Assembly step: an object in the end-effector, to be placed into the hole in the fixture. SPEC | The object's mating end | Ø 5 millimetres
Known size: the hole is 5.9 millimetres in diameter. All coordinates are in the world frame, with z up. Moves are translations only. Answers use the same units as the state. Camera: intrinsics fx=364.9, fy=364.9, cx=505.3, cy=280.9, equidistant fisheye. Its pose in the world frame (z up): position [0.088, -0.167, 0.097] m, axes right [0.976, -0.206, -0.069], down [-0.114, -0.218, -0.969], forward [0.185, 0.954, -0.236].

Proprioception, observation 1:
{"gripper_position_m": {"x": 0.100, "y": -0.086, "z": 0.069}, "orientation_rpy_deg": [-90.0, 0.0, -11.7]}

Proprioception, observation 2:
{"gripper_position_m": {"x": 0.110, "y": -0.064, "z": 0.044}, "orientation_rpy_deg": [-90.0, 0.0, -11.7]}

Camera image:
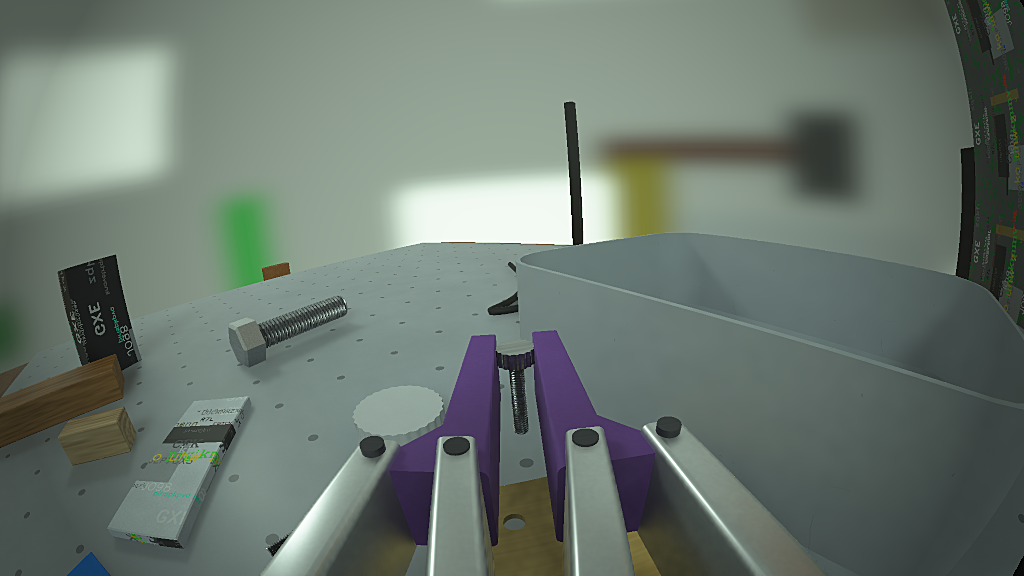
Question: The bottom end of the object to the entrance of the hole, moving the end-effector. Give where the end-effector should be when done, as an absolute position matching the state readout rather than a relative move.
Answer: {"x": 0.100, "y": -0.098, "z": 0.039}
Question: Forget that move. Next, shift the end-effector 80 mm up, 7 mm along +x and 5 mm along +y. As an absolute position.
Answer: {"x": 0.117, "y": -0.059, "z": 0.124}
